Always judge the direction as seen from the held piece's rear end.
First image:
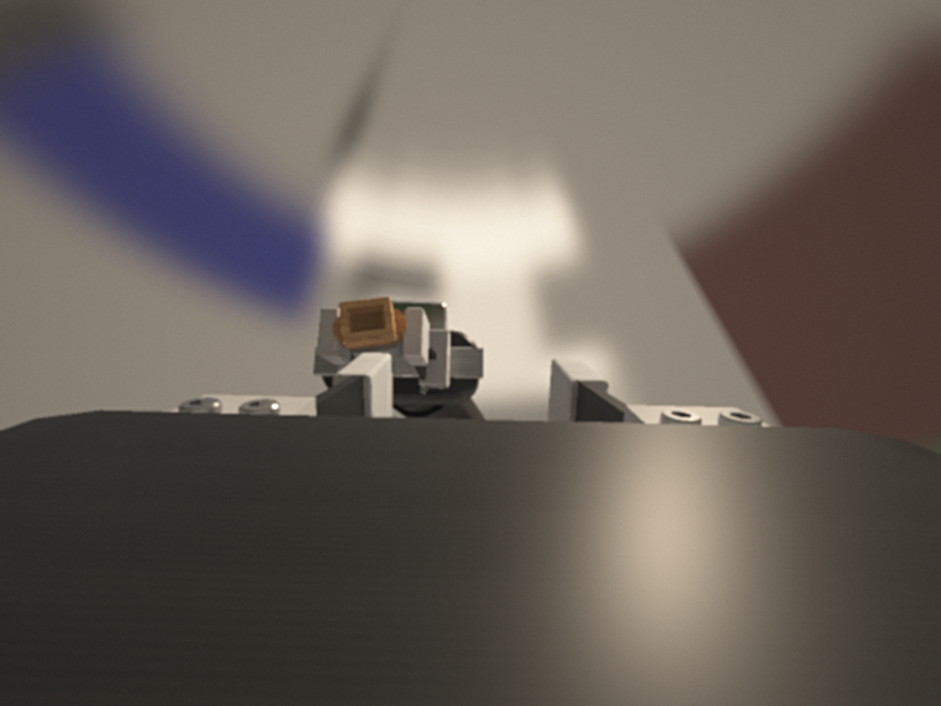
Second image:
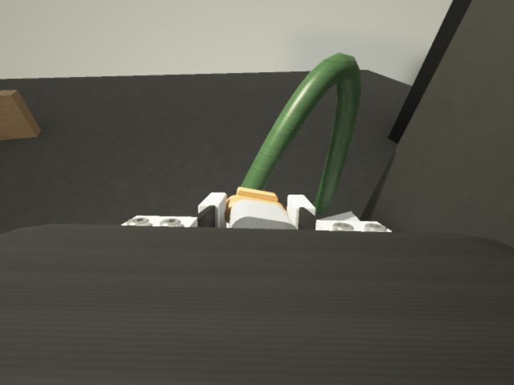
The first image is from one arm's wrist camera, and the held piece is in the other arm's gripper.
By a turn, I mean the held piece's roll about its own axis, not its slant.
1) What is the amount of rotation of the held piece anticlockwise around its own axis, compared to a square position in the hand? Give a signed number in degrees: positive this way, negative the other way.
-10
